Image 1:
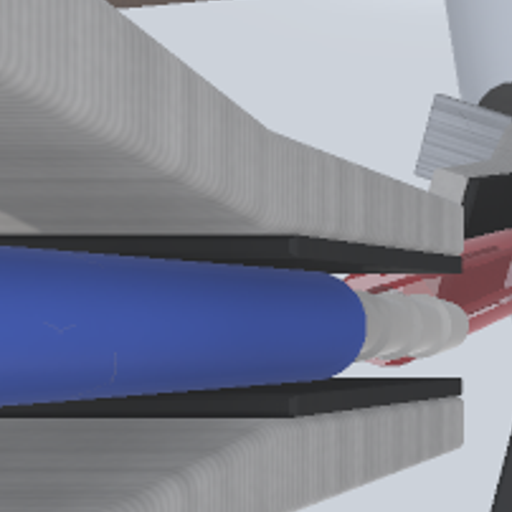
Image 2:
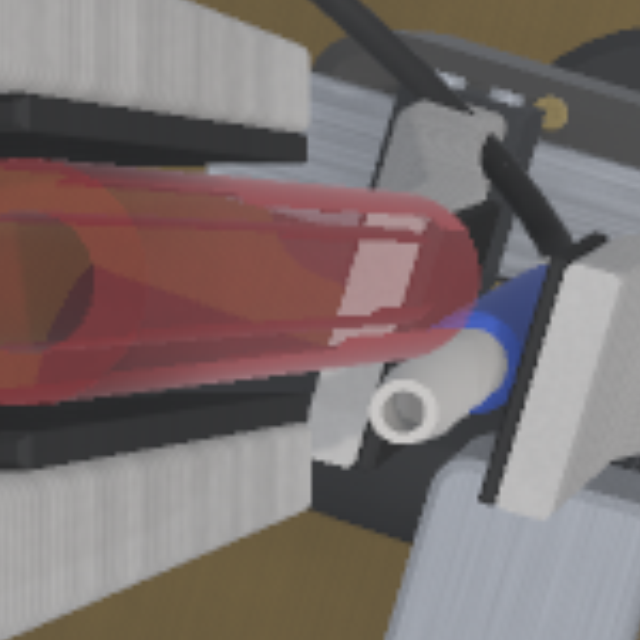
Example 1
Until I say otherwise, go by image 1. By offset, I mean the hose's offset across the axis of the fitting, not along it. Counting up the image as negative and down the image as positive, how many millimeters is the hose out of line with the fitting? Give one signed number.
-1.1 mm

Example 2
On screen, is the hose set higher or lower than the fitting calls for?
higher

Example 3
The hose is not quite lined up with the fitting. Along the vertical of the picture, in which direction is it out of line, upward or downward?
Upward

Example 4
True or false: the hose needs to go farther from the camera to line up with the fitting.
False

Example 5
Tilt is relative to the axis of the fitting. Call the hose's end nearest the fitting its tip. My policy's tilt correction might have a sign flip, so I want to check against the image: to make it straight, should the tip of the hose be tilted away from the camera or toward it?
The tip should be tilted away from the camera.

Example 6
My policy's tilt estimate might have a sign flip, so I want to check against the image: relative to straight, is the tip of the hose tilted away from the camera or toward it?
The tip is tilted toward the camera.

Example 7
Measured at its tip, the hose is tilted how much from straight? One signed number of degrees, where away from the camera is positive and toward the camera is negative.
-3.2°

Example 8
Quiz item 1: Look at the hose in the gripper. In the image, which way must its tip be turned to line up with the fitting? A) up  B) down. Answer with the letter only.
A

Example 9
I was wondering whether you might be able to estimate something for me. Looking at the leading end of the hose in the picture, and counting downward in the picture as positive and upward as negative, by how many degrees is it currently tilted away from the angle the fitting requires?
+9.0°
